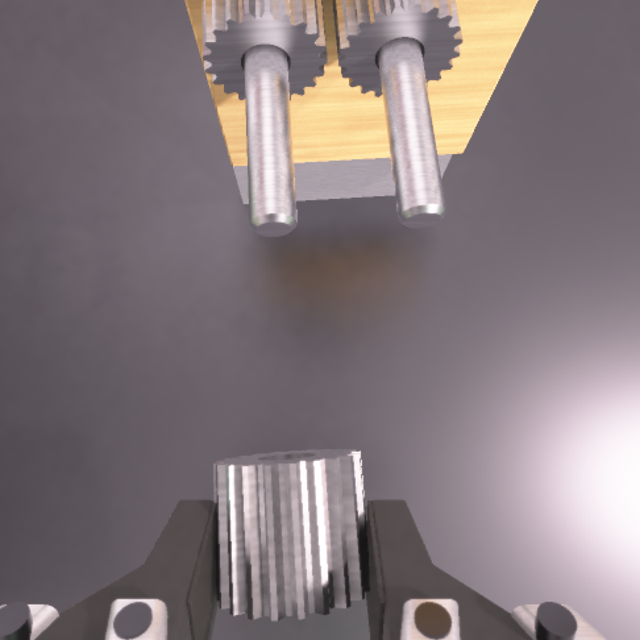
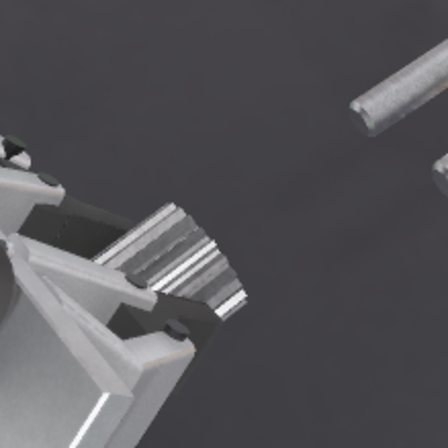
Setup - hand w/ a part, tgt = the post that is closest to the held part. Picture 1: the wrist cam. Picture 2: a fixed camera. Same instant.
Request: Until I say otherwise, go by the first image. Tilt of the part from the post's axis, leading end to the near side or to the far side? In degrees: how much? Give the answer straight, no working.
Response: near side, 5 degrees
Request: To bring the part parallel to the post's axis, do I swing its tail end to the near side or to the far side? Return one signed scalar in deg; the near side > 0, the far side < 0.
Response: 5
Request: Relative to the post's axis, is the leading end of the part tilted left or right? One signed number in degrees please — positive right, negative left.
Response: 0
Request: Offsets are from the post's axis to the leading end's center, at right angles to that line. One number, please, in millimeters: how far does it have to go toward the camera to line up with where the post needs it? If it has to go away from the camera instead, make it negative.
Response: +6.8 mm
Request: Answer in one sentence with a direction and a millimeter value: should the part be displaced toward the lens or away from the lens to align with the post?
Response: It should be displaced 6.8 mm toward the lens.
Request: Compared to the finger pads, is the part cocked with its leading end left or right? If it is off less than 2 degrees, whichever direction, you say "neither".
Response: left
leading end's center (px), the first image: (287,456)
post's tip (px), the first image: (273,229)
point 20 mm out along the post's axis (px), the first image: (278,335)
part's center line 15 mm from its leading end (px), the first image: (292,549)
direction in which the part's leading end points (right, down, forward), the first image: [-0.07, -0.97, 0.21]
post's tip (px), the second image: (358,122)
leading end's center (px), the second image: (206,253)
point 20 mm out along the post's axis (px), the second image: (280,174)
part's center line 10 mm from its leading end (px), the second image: (165,285)
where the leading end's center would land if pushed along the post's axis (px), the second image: (365,145)
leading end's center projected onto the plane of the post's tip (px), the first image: (277,244)
